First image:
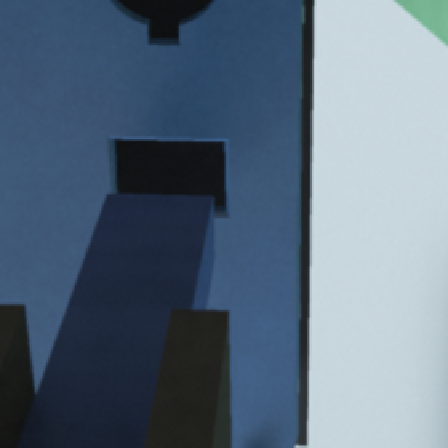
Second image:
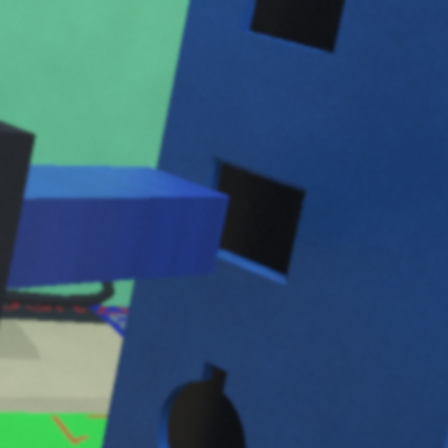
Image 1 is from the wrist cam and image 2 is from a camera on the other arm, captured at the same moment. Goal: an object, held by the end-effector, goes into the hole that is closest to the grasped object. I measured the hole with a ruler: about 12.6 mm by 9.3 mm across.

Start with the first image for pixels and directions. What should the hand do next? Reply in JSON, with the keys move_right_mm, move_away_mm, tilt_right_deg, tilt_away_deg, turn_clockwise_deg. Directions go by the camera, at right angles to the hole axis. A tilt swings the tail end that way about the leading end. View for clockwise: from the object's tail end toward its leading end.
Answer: {"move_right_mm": -0.4, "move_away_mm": 0.1, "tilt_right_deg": 0, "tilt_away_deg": 0, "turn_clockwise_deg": 0}
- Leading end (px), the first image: (161, 226)
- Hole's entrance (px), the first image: (169, 177)
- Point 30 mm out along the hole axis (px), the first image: (124, 357)
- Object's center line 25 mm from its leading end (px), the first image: (118, 395)
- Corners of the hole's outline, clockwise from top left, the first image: (111, 140), (224, 143), (226, 214), (116, 211)
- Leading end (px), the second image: (180, 219)
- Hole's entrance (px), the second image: (247, 218)
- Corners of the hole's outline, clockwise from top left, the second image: (213, 160), (302, 192), (283, 279), (196, 243)
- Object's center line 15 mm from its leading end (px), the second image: (65, 222)
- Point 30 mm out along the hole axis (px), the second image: (21, 224)
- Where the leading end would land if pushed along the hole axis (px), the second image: (244, 217)
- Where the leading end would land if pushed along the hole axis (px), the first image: (173, 177)

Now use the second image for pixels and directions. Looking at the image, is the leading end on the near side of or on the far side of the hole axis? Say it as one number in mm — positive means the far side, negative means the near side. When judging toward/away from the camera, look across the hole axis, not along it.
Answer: 0

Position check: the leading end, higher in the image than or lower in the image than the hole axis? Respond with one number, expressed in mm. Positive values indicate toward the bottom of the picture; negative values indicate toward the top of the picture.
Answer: 0
